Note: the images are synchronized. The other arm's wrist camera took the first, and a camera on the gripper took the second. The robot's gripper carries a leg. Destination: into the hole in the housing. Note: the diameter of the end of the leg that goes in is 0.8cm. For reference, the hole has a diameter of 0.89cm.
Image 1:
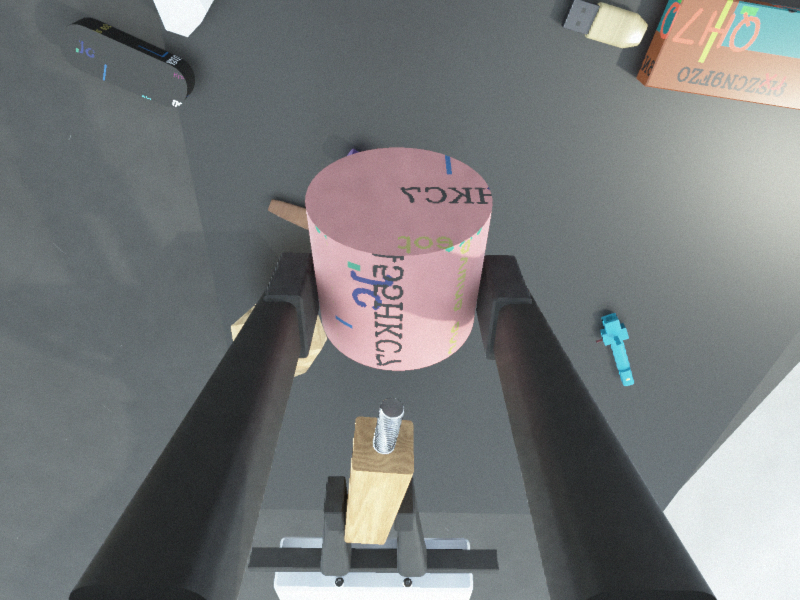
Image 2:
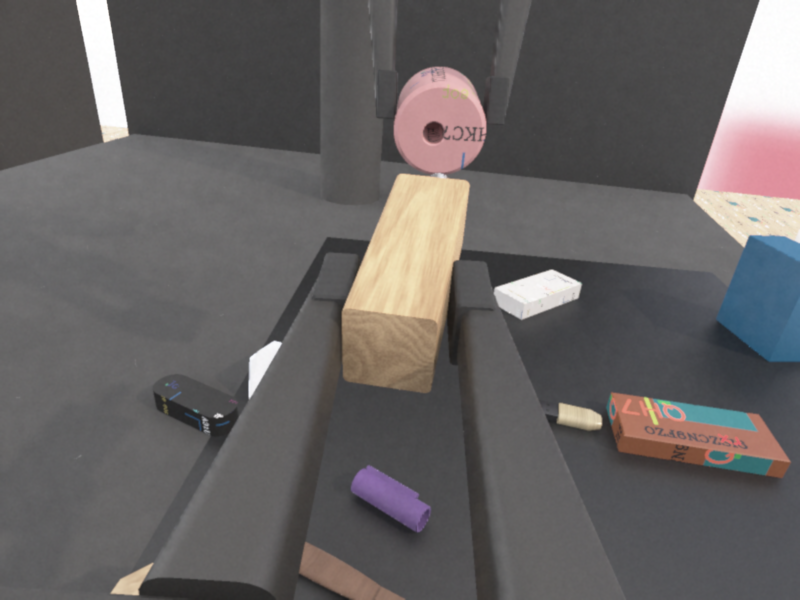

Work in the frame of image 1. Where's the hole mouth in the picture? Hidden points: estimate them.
[387, 311]

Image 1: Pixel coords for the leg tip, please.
[392, 407]

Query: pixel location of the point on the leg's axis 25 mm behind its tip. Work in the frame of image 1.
[383, 447]

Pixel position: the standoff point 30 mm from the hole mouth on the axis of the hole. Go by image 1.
[388, 382]

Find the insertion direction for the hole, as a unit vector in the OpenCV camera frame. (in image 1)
[0.01, -0.70, -0.71]

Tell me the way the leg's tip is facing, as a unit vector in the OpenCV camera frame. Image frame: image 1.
[0.14, -0.70, -0.70]

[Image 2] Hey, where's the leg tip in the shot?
[438, 184]

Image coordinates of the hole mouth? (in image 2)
[433, 133]

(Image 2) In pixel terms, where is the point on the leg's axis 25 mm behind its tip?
[429, 214]

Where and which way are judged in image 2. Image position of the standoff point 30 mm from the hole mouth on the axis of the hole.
[434, 157]

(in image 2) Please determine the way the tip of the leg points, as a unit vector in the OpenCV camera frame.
[0.17, -0.53, 0.83]

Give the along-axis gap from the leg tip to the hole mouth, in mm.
48 mm

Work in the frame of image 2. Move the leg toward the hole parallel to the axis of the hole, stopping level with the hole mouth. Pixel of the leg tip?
[435, 141]

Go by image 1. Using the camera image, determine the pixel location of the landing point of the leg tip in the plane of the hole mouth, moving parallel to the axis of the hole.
[392, 302]

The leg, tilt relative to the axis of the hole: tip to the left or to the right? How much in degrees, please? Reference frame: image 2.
right, 7°

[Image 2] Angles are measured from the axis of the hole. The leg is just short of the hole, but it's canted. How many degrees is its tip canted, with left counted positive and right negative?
-7°

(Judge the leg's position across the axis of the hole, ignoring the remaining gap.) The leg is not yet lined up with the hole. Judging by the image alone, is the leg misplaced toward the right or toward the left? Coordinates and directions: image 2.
Toward the right

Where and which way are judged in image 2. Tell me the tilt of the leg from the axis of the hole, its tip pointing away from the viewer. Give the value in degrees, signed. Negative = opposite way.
1

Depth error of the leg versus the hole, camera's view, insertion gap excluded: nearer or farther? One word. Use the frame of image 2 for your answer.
farther

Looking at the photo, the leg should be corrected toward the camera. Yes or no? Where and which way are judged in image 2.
Yes
